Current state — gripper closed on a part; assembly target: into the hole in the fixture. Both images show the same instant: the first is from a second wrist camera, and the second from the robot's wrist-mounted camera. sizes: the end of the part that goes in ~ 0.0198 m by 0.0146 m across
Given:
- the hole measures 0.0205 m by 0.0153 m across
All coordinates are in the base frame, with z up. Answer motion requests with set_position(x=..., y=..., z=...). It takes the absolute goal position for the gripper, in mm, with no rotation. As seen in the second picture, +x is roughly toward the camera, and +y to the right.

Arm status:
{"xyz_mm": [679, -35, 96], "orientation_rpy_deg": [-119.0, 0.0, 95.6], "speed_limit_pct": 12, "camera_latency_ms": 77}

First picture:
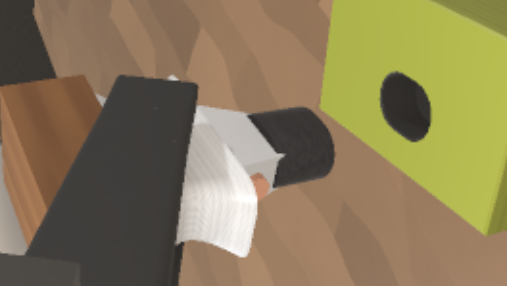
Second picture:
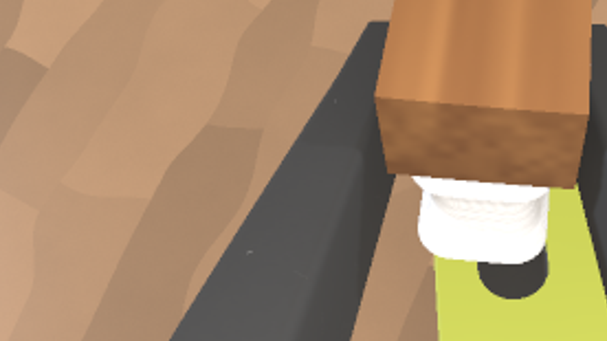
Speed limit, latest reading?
12%
